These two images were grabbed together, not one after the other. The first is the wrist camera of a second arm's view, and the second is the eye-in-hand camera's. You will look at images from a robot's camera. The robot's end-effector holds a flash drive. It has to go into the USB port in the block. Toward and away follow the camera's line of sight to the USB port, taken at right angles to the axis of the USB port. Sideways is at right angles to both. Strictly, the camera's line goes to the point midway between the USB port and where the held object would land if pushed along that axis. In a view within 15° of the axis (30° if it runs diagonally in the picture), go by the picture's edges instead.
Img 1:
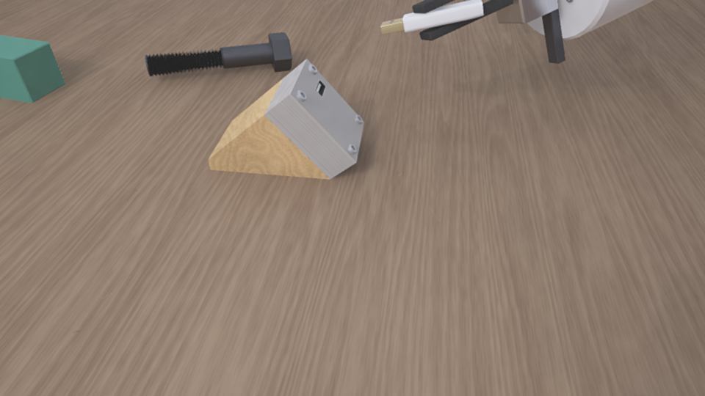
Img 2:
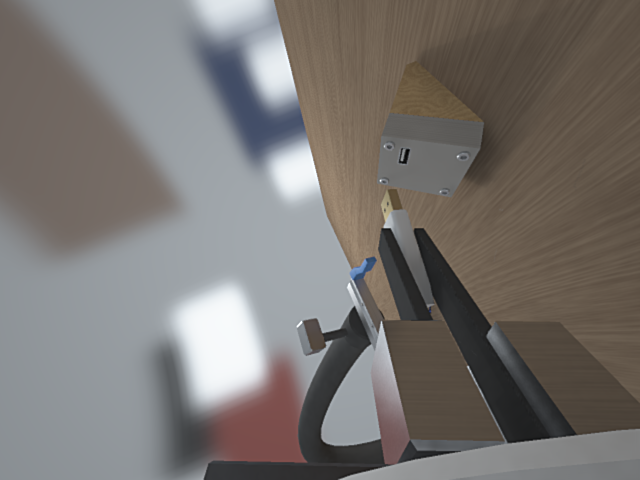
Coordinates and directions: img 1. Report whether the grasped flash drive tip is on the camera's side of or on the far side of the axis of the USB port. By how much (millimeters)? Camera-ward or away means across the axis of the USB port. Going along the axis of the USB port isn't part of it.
Far side, 15.9 mm
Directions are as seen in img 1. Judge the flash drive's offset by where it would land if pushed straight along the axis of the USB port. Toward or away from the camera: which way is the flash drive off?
Away from the camera
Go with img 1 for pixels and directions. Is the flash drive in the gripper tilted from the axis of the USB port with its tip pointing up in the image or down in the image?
Up
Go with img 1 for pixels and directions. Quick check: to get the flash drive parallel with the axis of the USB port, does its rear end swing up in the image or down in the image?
Up
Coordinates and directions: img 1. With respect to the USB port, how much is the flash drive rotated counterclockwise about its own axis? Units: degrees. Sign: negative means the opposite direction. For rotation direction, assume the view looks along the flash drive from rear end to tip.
-9.1
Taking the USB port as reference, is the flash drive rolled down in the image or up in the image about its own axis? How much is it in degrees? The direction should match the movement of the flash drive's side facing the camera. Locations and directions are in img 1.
Up, 9.1°
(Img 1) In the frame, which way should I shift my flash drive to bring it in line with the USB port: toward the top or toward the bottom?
bottom
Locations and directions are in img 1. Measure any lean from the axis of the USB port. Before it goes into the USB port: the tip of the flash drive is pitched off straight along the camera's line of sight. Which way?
Toward the lens
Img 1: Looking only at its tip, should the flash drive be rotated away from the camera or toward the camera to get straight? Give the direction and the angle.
Away from the camera, 7.2°
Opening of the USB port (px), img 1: (320, 88)
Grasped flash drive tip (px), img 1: (382, 28)
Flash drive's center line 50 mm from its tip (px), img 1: (478, 7)
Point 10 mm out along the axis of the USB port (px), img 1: (334, 77)
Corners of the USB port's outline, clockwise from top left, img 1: (319, 79), (325, 86), (321, 96), (315, 90)
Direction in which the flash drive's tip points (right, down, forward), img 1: [-0.96, 0.13, 0.24]
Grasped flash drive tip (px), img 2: (388, 196)
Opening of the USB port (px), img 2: (404, 156)
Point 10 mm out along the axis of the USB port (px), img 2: (400, 169)
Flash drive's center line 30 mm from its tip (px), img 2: (404, 255)
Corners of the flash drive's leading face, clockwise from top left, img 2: (386, 189), (396, 188), (389, 203), (380, 204)
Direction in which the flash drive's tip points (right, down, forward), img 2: [-0.10, -0.89, 0.44]
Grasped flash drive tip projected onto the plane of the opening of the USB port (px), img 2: (407, 133)
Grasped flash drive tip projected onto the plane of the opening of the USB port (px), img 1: (324, 73)
